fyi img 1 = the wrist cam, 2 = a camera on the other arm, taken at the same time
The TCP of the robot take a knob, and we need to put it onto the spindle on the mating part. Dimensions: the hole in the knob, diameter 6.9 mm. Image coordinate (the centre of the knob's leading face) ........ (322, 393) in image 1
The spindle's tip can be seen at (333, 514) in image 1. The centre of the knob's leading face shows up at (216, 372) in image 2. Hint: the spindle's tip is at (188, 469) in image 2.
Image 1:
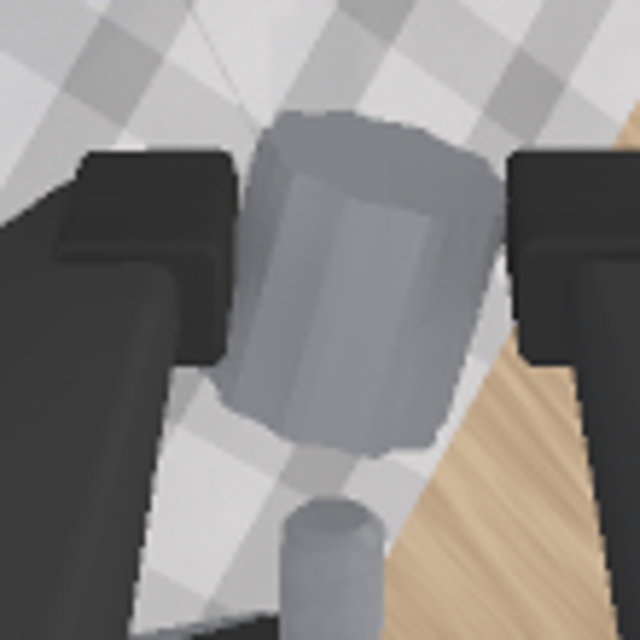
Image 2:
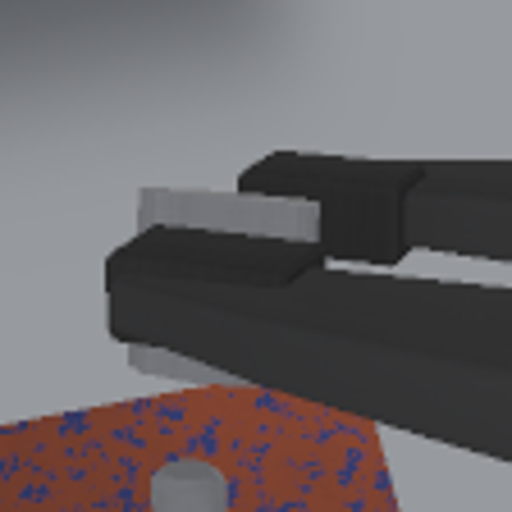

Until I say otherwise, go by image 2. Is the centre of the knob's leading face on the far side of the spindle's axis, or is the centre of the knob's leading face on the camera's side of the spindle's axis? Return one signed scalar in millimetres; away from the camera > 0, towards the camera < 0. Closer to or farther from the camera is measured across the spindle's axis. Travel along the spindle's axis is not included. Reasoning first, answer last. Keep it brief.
Image 2: leading end at (216, 372), spindle at (188, 469)
Image 1: leading end at (322, 393), spindle at (333, 514)
Let g be the gap along the axis, d the offset away from image 2's camera, and s the offset to the right in image 2
s ≈ 2.6 mm
In image 2 it looks 8.4 mm out along the axis: 0.92 g + 0.4 d = 8.4
In image 1 it looks -0.8 mm across the axis (right is positive): 0.9 d + 0.43 s = -0.8
Solving: g = 10.1 mm, d = -2.1 mm
So: -2.1

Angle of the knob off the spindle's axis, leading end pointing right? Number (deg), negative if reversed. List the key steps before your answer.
Leading end at (216, 372)
10 mm back along its center line: (225, 257)
If it were straight, that would be at (215, 261)
The difference has a component of 10.6 px right
At about 11.81 px/mm, that's 10.6 / 11.81 = 0.9 mm
Its back end leans asin(0.9 / 10) = 5° that way, so its leading end points left
So: -5

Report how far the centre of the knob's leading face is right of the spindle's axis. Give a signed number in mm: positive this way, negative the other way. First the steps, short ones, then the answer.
Leading end at (216, 372), spindle at (188, 469)
Gap along the axis ≈ 10.1 mm
Pushed straight on, it lands at (217, 479)
Its miss has a component of 28.9 px right
Scale that way ≈ 11.23 px/mm
Offset = 28.9 / 11.23 = 2.6 mm
So: 2.6

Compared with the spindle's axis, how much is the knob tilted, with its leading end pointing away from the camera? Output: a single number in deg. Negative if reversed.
-13

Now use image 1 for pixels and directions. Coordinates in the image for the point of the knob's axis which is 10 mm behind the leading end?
(365, 244)

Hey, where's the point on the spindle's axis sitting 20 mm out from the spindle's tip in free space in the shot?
(340, 220)

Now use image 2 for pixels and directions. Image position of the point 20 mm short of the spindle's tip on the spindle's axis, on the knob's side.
(184, 255)

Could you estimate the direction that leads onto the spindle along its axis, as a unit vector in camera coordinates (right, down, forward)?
[0.04, 0.90, 0.44]

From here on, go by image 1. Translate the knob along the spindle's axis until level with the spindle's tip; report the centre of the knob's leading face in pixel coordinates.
(319, 540)

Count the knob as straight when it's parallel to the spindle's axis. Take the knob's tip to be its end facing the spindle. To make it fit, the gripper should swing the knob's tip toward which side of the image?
Right

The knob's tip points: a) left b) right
a

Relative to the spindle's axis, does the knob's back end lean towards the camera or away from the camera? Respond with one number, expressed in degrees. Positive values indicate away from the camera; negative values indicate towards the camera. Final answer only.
1
